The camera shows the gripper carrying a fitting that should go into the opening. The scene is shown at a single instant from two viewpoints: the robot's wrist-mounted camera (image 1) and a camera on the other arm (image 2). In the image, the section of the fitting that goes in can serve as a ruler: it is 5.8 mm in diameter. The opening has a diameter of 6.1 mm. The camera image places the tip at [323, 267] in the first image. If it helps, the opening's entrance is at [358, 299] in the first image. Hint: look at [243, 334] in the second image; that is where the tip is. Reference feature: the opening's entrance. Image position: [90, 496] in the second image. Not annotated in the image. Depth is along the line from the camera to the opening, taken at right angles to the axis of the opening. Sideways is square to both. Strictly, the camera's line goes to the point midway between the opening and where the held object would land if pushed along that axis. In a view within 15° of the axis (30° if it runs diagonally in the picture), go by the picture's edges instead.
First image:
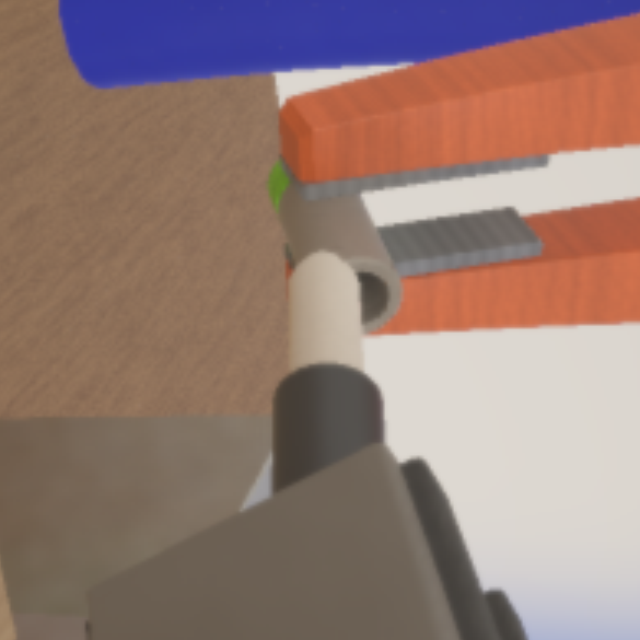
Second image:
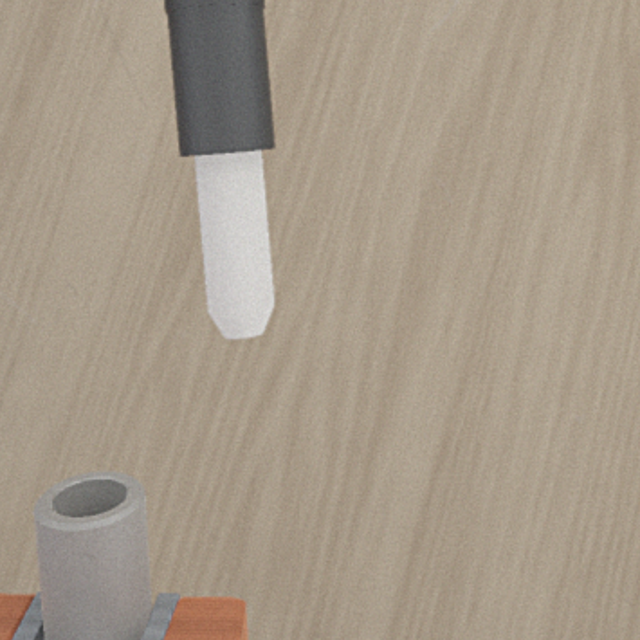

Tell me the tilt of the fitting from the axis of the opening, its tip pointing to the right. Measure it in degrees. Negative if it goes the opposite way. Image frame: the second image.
2
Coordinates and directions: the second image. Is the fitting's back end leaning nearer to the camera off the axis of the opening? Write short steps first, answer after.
If it were straight, the fitting would be seen about 68° from end-on
It's seen about 79° from end-on
Its back end leans 79 - 68 = 11° further from the camera, so its tip points nearer to the camera
Final answer: No
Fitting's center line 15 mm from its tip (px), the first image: [327, 391]
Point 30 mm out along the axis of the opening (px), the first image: [439, 511]
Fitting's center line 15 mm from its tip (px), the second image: [229, 167]
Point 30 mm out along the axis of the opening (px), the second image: [66, 158]
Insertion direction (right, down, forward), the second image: [-0.01, 0.98, 0.21]
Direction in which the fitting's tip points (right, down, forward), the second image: [0.08, 1.00, 0.03]
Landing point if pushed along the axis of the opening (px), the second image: [248, 461]
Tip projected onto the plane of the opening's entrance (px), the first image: [292, 193]
